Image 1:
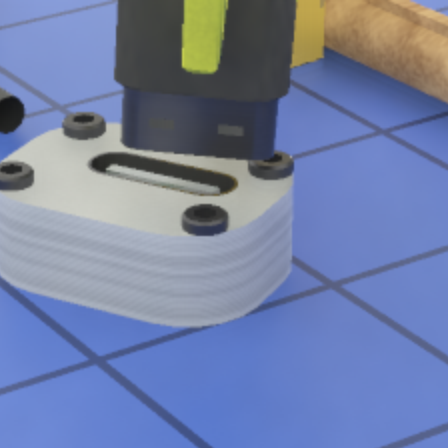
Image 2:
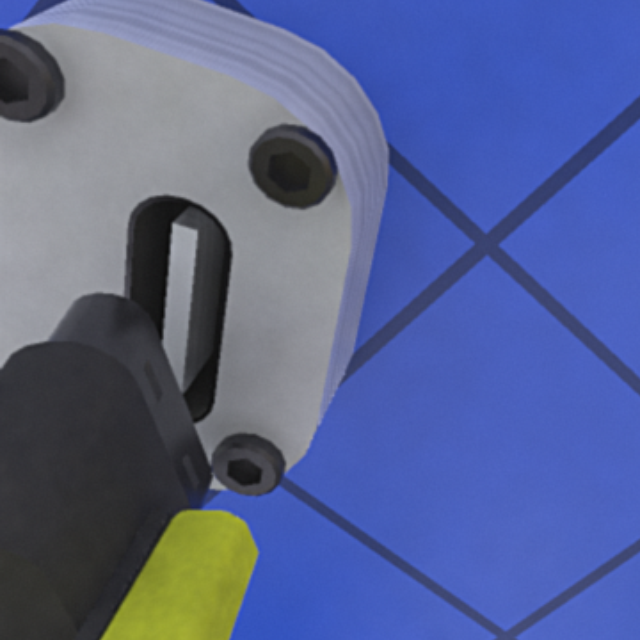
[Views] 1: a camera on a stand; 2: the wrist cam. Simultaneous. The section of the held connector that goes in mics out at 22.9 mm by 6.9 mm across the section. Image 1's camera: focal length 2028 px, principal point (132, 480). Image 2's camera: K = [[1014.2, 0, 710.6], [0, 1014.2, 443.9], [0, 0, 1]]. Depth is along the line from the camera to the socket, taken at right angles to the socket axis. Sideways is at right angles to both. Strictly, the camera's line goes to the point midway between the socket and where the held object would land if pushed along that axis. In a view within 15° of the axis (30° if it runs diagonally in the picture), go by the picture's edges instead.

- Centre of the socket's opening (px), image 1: (161, 173)
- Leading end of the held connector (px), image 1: (196, 148)
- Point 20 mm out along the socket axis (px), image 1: (160, 46)
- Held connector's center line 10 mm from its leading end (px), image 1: (201, 82)
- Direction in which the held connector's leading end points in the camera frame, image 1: [-0.05, 0.89, 0.46]
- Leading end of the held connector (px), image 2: (145, 401)
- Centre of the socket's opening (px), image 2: (173, 318)
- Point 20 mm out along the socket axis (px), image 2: (70, 446)
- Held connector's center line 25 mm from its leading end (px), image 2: (45, 607)
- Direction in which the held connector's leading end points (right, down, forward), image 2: [-0.14, -0.62, 0.77]
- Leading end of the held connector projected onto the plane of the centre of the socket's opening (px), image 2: (168, 371)
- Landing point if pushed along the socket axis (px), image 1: (196, 181)
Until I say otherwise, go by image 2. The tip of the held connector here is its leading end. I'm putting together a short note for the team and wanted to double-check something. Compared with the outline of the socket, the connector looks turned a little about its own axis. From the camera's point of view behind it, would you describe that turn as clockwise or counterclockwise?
Counterclockwise
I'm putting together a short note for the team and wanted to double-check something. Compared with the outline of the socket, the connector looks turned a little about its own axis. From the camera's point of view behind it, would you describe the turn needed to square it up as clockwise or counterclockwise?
Clockwise
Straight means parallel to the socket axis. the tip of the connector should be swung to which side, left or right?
right
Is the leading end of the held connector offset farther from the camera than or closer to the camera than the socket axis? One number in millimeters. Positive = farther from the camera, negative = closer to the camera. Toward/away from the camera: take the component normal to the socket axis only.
5.5
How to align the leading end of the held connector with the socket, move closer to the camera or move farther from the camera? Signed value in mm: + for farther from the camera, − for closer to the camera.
-5.5
